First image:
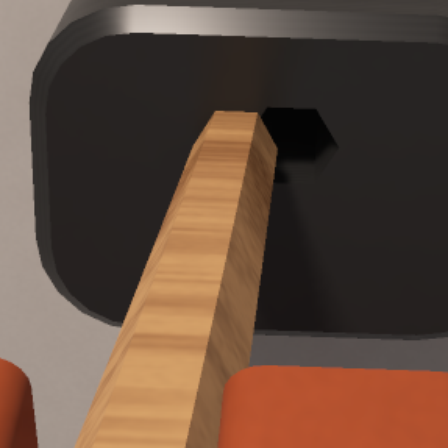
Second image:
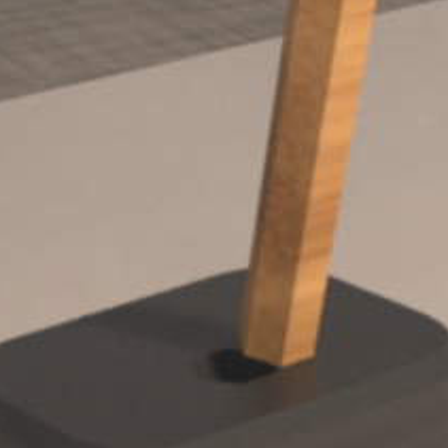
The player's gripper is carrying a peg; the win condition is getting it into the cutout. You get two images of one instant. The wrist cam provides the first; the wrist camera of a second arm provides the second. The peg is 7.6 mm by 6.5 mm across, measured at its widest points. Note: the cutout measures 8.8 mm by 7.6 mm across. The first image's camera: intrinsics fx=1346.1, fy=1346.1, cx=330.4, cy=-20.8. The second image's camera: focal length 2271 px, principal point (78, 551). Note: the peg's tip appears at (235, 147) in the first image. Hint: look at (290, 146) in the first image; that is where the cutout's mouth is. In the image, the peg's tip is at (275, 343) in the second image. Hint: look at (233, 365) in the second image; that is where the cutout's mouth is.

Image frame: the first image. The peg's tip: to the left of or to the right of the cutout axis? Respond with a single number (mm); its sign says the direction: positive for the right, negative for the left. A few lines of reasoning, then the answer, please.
Tip at (235, 147), cutout at (290, 146)
Gap along the axis ≈ 0.9 mm
Pushed straight in, it lands at (236, 142)
Its miss has a component of 54.5 px to the left
Scale that way ≈ 11.08 px/mm
Offset = 54.5 / 11.08 = 4.9 mm
=> -4.9
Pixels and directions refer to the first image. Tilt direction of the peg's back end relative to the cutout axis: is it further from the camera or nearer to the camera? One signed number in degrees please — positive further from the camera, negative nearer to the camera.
-13
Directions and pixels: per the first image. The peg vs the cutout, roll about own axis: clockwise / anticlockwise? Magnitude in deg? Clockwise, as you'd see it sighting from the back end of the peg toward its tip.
0°
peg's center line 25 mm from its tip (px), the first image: (213, 231)
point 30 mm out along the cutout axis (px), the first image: (273, 344)
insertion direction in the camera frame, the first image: [0.01, -0.34, 0.94]
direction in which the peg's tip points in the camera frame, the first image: [-0.01, -0.12, 0.99]
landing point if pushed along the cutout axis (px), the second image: (275, 352)
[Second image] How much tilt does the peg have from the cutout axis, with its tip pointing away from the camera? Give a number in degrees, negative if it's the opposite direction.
11
